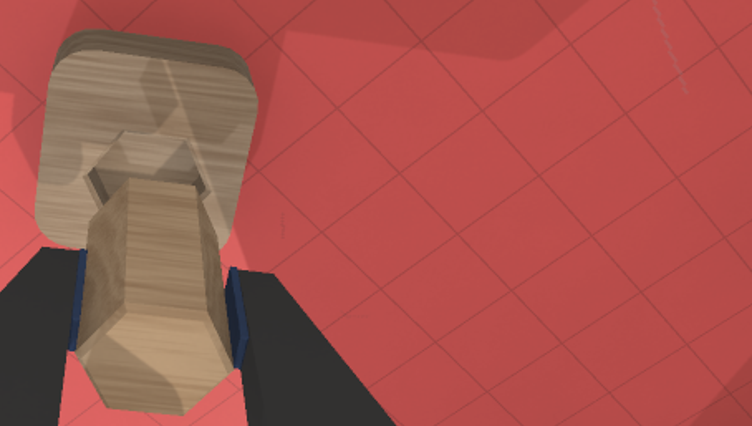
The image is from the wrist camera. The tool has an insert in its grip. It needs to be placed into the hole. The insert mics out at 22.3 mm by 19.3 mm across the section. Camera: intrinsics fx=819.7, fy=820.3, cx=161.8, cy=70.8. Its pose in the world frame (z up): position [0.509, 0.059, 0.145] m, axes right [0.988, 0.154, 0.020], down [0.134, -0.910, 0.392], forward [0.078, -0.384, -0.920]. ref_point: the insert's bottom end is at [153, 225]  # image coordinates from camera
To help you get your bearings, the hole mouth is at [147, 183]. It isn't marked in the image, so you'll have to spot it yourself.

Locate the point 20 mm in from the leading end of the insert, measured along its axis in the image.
[154, 305]
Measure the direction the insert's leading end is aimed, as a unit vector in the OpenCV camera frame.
[-0.02, -0.43, 0.90]
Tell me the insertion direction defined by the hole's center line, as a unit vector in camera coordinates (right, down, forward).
[-0.02, -0.39, 0.92]
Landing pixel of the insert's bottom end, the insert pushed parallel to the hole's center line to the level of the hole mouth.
[152, 183]
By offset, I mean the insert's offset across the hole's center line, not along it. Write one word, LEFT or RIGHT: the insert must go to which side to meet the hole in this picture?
LEFT
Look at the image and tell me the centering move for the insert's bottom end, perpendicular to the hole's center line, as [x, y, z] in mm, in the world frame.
[-1.1, -0.2, 0.0]
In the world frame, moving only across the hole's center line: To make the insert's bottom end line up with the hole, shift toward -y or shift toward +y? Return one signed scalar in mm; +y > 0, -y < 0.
0
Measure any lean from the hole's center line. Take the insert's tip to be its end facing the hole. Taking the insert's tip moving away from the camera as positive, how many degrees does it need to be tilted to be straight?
2°
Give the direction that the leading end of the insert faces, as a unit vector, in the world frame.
[0.00, 0.04, -1.00]
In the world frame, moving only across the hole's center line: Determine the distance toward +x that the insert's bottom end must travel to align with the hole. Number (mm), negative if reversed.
-1
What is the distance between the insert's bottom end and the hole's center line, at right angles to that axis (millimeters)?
1
